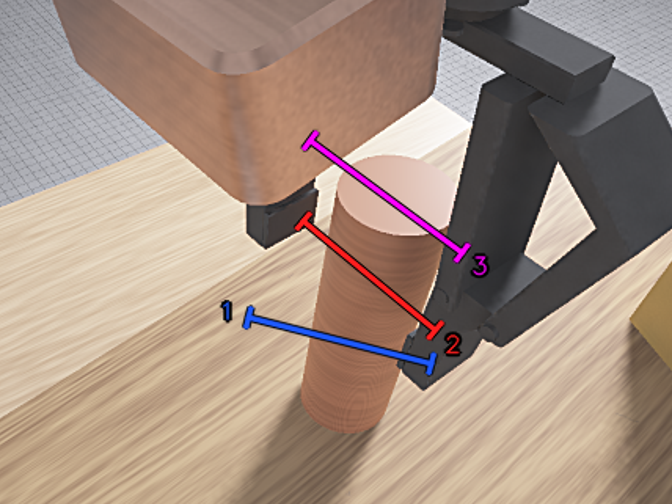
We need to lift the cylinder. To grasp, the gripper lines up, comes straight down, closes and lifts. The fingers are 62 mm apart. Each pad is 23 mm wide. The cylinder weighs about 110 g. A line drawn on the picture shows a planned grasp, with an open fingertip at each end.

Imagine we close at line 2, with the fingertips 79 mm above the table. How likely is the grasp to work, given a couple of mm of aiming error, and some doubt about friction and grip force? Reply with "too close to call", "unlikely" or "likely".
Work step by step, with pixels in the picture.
Open fingertips: (303, 221) and (435, 330)
Way in: clear.
The fingers overlap it by 31 mm from their tips.
Width at the pads: 36 mm
Once gripped, the pads press on it head-on.
Weight: about 110 g
Center of mass: (366, 311), 7 mm horizontally from the middle of where it's gripped
The pads can hold that.
Answer: likely
